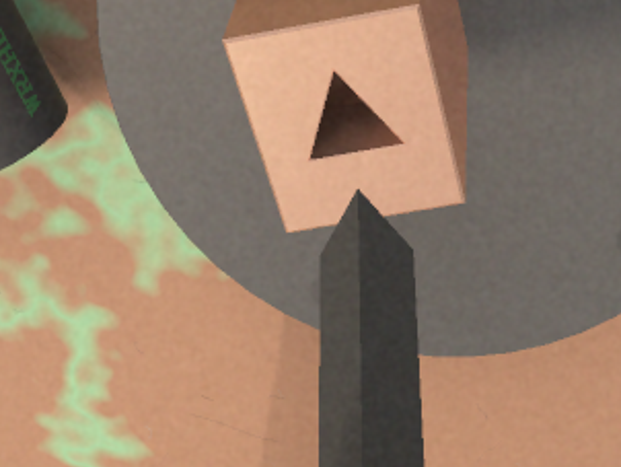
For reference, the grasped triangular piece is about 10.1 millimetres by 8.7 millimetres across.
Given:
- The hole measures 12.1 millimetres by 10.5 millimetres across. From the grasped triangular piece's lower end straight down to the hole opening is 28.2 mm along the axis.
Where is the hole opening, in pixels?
x=349, y=126
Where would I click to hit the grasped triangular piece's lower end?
x=363, y=231
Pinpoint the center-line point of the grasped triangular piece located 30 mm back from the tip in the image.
x=368, y=446
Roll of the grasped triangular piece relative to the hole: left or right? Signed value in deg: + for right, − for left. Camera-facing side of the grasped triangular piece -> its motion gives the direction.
8.8
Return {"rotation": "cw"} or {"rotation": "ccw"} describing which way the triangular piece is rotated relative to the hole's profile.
{"rotation": "cw"}
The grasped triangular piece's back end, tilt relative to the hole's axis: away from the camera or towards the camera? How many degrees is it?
away, 11.2 deg
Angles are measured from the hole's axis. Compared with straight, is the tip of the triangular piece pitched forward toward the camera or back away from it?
The tip is pitched forward toward the camera.
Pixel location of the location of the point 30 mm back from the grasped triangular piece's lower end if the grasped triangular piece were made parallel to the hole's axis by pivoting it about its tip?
x=342, y=395
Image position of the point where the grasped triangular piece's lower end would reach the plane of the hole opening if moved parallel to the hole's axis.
x=378, y=117
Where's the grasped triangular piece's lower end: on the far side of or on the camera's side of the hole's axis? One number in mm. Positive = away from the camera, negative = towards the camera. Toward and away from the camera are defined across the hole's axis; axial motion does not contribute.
-1.9
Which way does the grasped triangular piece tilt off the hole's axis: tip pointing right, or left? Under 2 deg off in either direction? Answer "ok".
left
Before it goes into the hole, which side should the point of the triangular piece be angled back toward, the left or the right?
It should be angled back toward the right.
